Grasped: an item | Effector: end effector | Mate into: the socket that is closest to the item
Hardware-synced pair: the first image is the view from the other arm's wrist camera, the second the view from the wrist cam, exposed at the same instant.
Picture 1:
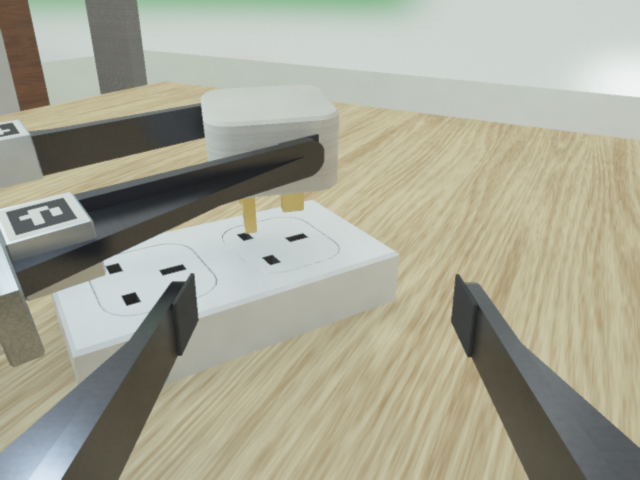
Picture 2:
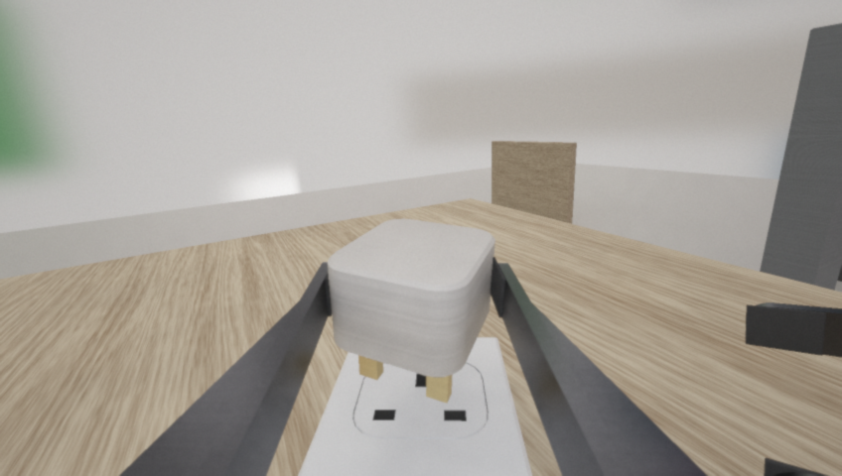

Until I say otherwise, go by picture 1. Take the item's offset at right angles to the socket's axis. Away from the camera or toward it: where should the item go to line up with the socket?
Away from it

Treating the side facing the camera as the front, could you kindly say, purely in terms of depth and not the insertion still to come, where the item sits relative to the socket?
In front of it

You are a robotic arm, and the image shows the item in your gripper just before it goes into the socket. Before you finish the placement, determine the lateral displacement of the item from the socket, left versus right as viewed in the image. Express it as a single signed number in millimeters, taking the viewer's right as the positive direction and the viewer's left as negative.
-2.5 mm

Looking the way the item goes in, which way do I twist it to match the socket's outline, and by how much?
Counterclockwise, 20°

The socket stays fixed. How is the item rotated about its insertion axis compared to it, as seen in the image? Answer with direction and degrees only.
clockwise 20 degrees

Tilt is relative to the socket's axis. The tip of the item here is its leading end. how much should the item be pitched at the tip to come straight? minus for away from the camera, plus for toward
+5°

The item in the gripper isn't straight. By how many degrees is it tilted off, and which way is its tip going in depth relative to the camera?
5°, tip away from the camera
